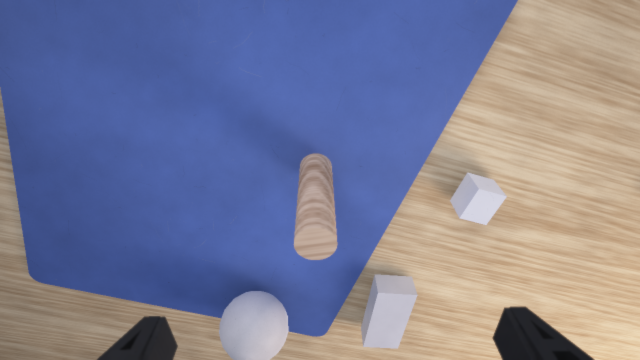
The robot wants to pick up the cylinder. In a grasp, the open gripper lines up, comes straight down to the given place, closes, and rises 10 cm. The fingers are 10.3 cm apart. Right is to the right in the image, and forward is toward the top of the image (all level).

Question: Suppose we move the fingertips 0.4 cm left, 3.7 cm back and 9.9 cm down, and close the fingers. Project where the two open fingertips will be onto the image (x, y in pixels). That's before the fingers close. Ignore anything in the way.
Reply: (234, 222) and (403, 217)

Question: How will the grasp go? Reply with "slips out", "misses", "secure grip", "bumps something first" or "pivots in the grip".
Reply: secure grip

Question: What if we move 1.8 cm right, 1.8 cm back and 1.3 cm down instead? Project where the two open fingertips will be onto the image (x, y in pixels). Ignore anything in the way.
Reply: (244, 328) and (516, 321)

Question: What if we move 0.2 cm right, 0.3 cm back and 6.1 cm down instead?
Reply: (222, 216) and (442, 210)

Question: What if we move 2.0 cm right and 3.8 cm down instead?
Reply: (252, 246) and (504, 239)

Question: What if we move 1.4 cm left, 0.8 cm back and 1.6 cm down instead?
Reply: (153, 304) and (433, 297)

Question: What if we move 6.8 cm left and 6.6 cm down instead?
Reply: (78, 206) and (294, 200)

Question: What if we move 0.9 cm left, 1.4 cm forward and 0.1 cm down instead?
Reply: (130, 300) and (478, 291)
